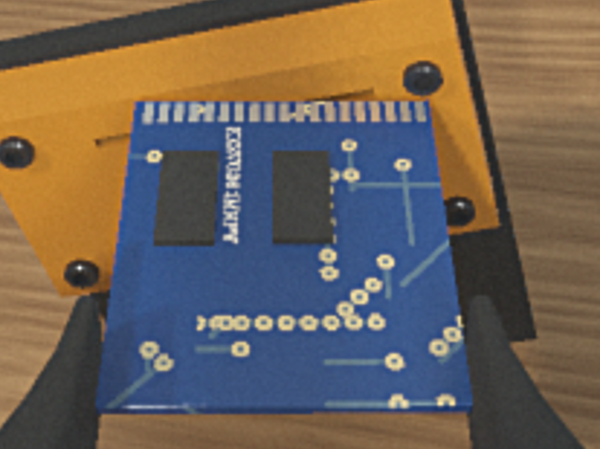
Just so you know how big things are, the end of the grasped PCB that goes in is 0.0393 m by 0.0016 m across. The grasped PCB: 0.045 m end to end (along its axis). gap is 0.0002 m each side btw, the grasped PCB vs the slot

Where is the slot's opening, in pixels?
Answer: [233, 119]

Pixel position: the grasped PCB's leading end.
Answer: [282, 104]

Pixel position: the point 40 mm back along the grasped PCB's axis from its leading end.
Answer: [284, 368]

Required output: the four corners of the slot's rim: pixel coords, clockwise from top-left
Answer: [93, 139], [373, 88], [376, 99], [98, 149]

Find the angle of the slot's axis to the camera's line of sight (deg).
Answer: 46°

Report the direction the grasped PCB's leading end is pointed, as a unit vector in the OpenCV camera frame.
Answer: [-0.01, -0.58, 0.82]

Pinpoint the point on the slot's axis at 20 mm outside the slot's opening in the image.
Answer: [227, 236]

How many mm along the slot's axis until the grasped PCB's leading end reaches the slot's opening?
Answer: 1.4 mm

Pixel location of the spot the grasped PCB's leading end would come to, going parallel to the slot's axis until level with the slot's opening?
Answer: [282, 97]

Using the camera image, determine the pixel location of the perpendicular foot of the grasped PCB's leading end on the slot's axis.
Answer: [232, 126]

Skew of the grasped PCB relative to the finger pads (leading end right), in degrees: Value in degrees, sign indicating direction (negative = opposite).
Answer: 0

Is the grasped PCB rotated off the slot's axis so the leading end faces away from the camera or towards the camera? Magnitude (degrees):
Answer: 0°

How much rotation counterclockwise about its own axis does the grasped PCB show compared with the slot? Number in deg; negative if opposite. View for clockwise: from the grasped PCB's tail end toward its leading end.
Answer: -14

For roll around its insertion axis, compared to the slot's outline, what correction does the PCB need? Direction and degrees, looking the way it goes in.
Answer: Counterclockwise 14°

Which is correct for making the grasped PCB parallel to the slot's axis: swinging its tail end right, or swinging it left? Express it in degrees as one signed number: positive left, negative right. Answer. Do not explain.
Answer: 0

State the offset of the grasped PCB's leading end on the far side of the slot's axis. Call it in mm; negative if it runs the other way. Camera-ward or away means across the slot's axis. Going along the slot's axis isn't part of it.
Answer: -4.4
